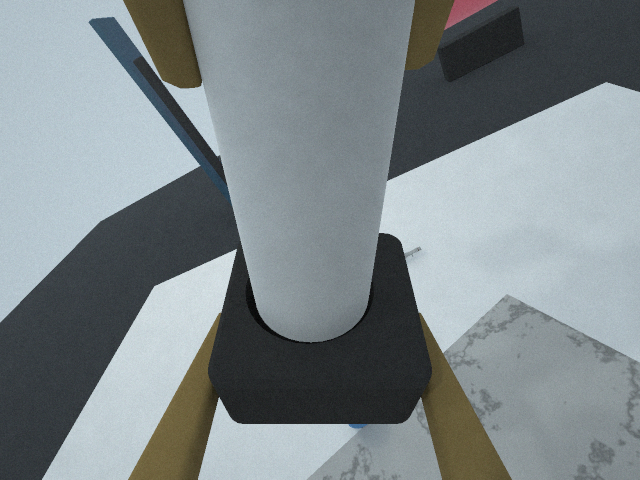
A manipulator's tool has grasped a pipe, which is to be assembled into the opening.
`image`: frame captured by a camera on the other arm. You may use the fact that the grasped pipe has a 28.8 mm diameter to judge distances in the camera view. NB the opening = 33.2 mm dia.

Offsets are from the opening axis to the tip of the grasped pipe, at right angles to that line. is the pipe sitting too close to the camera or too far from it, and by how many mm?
too close to the camera, 2.0 mm

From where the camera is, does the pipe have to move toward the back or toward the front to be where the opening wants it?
back
